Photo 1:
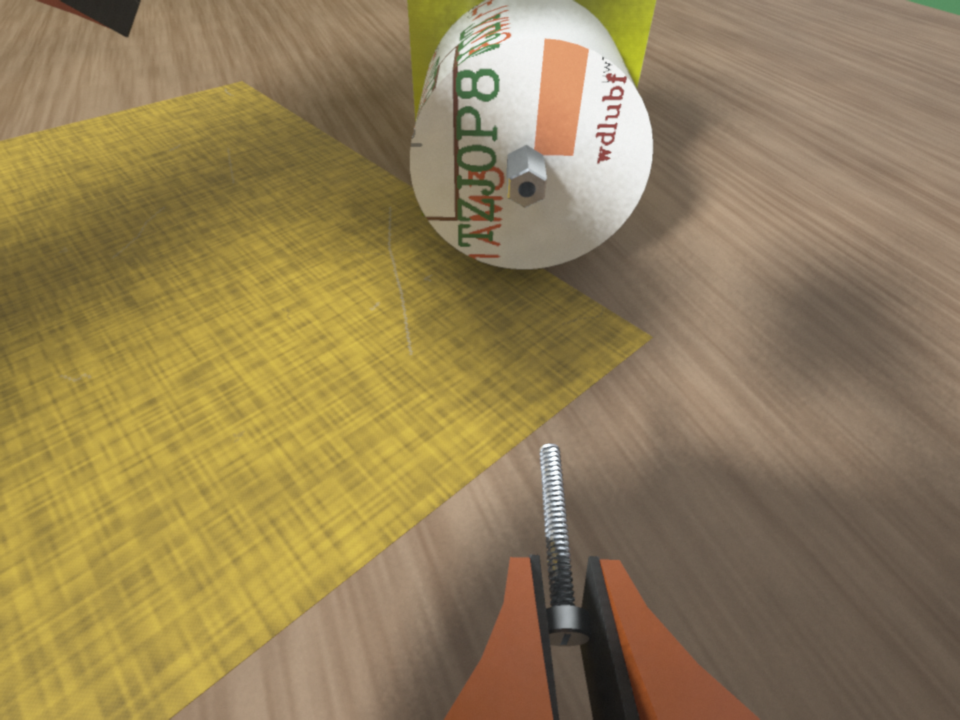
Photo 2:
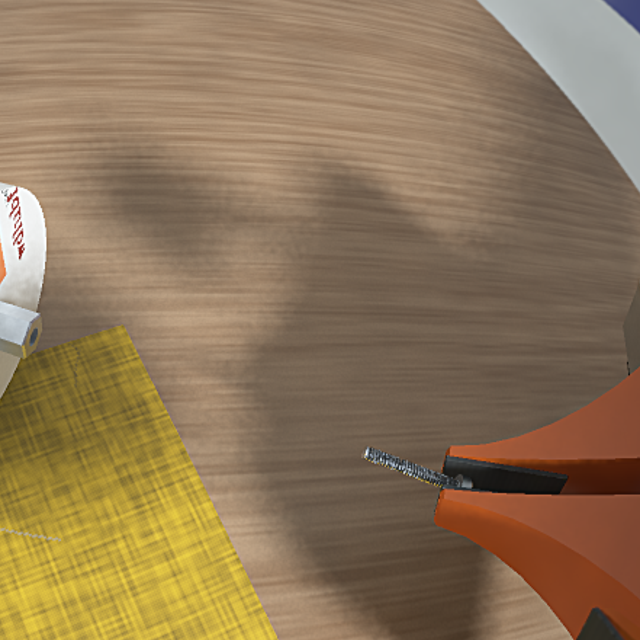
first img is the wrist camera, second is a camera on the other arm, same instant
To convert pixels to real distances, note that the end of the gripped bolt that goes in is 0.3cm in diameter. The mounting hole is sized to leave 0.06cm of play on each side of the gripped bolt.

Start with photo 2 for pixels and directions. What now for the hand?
It's lined up and straight, so push it straight in.
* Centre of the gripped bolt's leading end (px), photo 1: (549, 448)
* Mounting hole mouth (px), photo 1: (526, 189)
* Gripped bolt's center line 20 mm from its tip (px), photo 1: (561, 593)
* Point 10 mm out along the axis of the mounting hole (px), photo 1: (528, 212)
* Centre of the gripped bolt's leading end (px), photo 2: (364, 451)
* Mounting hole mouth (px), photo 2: (33, 336)
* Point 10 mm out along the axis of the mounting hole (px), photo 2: (76, 351)
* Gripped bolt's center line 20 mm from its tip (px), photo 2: (447, 483)
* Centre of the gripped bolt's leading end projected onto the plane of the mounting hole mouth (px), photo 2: (33, 335)
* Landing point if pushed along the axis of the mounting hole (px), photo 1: (526, 187)
